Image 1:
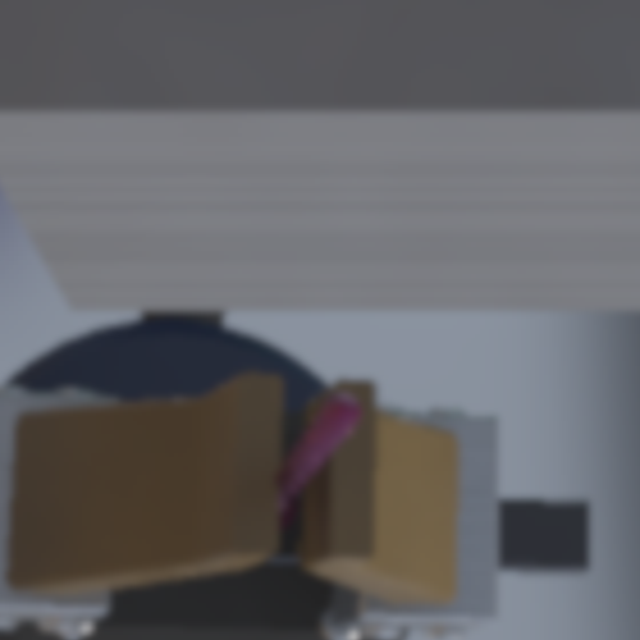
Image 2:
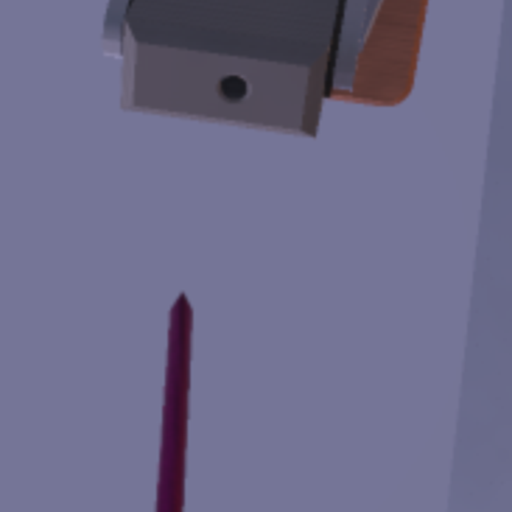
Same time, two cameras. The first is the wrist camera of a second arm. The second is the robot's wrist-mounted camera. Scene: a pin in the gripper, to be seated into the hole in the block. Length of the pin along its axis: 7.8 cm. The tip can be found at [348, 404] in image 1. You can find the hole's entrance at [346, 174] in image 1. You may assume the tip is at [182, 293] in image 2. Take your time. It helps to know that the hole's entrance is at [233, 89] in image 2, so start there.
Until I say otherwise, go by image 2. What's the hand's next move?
Tilt the pin's rear end 7° left and 6° to the far side, pivoting on its tip. Shift the pin 1.3 mm left. Then slide it straight in.
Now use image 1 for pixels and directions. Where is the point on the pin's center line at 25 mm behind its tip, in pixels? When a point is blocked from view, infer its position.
[315, 445]
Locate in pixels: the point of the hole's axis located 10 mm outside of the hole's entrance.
[351, 233]
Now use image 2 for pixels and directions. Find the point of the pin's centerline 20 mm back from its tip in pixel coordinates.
[176, 391]
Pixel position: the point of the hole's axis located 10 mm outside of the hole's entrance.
[223, 122]
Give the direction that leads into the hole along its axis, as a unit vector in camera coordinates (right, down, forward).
[0.20, -0.59, 0.78]
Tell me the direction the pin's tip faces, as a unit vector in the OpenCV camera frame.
[0.06, -0.54, 0.84]
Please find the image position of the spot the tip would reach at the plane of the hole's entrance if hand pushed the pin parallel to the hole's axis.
[241, 92]
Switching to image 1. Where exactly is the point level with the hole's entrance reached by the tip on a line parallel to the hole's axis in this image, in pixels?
[322, 182]
